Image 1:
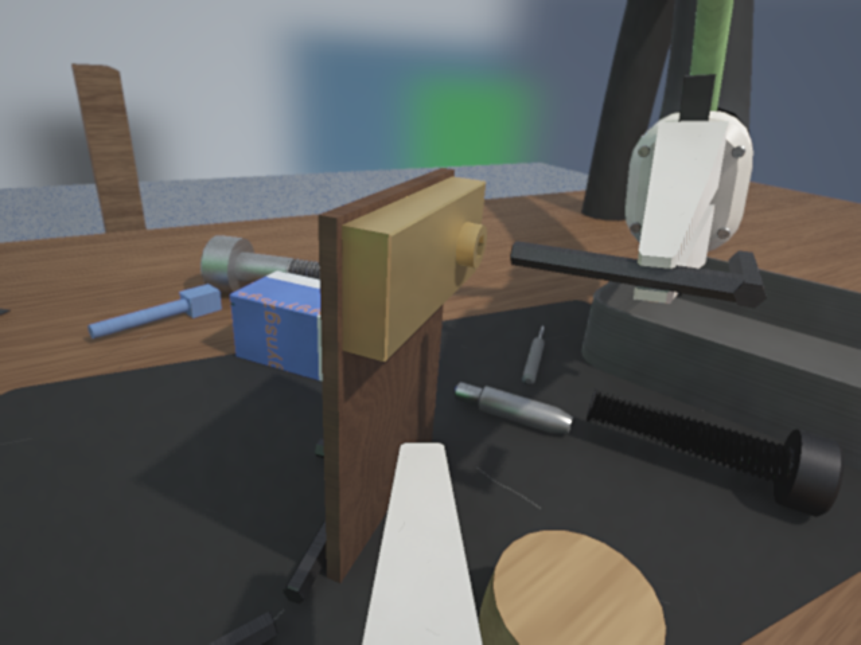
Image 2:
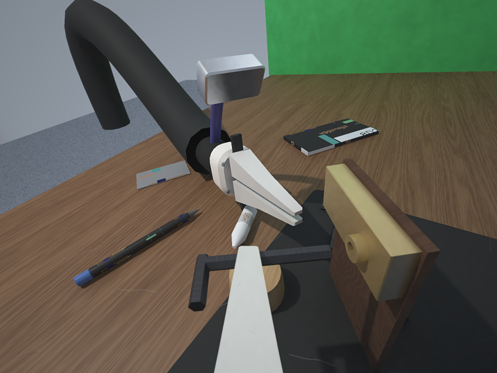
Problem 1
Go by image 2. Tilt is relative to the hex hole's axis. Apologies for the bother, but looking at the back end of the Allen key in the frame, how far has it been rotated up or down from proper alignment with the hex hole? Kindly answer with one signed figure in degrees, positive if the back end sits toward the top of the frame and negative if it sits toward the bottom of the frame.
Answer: +2.8°
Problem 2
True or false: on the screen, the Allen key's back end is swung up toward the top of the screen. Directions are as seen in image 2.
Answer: True
